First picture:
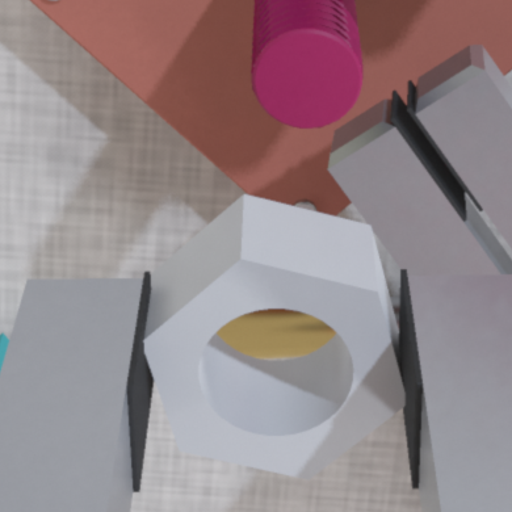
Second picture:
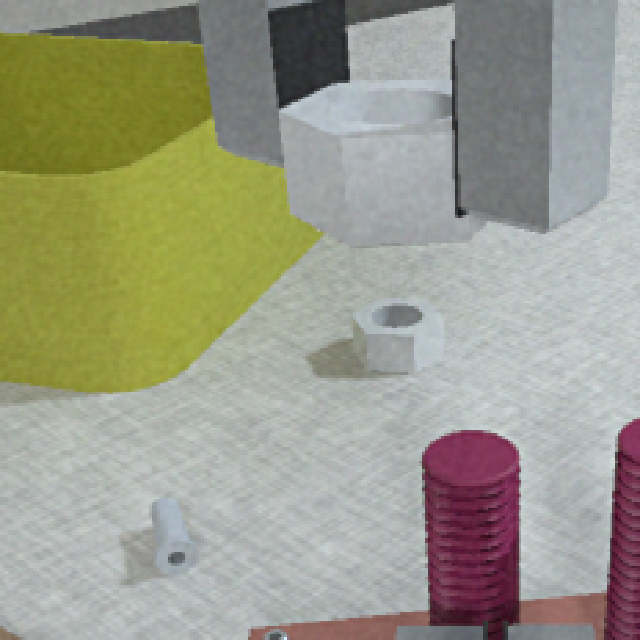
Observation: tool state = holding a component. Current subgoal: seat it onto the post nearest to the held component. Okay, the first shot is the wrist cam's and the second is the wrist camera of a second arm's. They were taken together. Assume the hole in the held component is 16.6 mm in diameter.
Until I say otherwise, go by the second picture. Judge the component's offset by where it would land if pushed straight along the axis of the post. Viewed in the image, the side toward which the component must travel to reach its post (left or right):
Right

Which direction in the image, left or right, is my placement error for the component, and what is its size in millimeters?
Left, 8.4 mm

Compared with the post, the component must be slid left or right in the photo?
Right

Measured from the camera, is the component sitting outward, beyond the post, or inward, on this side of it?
Inward
